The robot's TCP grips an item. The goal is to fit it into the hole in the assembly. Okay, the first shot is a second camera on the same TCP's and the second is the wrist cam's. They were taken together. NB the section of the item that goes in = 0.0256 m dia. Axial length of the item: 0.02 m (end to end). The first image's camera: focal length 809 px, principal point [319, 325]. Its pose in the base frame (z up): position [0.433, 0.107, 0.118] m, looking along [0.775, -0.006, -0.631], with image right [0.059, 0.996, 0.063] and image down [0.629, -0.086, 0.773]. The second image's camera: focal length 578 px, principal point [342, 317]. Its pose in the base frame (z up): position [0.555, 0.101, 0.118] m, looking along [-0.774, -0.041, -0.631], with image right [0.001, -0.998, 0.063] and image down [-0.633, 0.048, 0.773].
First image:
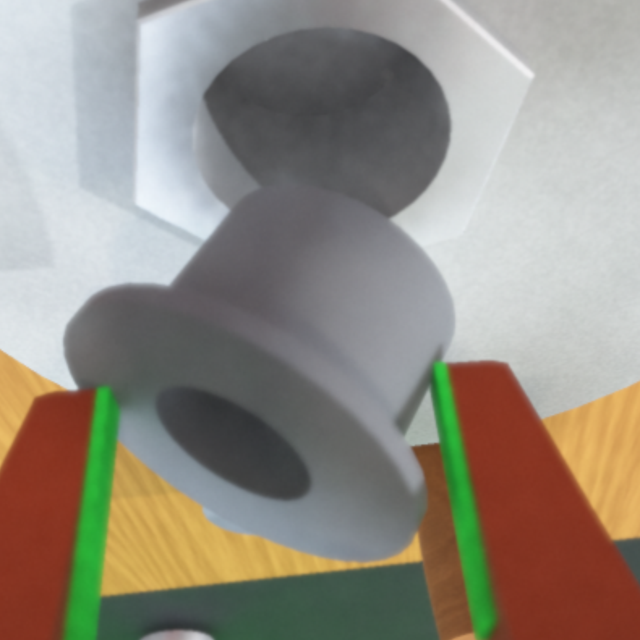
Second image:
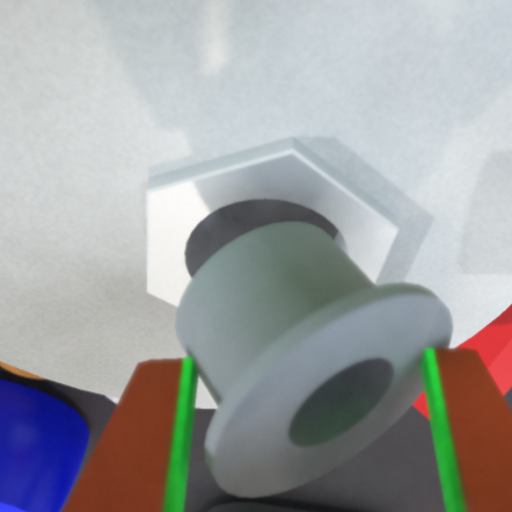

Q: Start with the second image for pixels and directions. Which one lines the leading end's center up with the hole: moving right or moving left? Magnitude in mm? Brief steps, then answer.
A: Leading end at [262, 298], hole at [268, 263]
Gap along the axis ≈ 13.7 mm
Pushed straight in, it lands at [264, 231]
Its miss has a component of 4.7 px left
Scale that way ≈ 6.3 px/mm
Offset = 4.7 / 6.3 = 0.7 mm
Final answer: right, 0.7 mm
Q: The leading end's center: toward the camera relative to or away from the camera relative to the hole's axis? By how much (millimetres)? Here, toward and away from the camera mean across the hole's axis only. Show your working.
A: The second image: leading end at [262, 298], hole at [268, 263]
The first image: leading end at [334, 287], hole at [322, 145]
Let g be the gap along the axis, d the offset away from the second image's camera, and s the offset to the right in the second image
s ≈ -0.7 mm
In the second image it looks 4.9 mm out along the axis: 0.71 g + 0.7 d = 4.9
In the first image it looks 14.0 mm out along the axis: 0.62 g - 0.78 d - 0.12 s = 14.0
Solving: g = 13.7 mm, d = -6.9 mm
Final answer: toward, 6.9 mm
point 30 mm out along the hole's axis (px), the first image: [347, 378]
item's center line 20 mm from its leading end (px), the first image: [233, 443]
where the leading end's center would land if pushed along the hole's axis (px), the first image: [325, 195]
